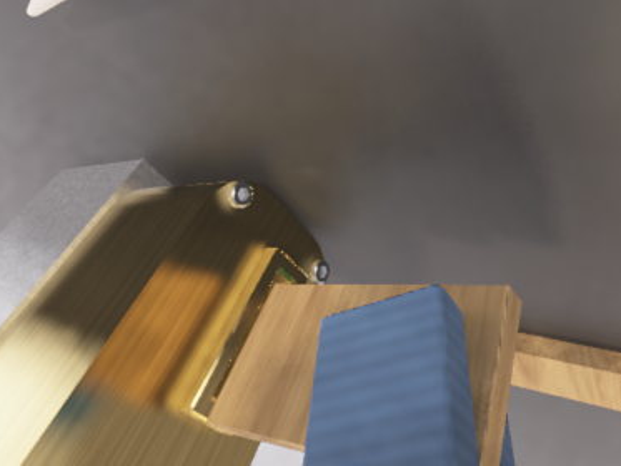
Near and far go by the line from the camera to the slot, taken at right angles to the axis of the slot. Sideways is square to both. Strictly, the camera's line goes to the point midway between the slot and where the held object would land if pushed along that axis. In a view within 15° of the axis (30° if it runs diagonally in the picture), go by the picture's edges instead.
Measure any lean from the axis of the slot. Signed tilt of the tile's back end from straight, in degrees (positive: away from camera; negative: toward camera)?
-3°
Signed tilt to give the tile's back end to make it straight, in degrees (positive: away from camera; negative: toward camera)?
+3°
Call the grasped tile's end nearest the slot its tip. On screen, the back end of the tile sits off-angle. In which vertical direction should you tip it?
Down
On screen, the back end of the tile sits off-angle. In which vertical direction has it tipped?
Up
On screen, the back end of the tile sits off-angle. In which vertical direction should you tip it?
Down
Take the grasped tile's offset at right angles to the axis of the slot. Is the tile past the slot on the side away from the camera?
No
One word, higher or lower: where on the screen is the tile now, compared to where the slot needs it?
lower
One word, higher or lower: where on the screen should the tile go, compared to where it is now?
higher
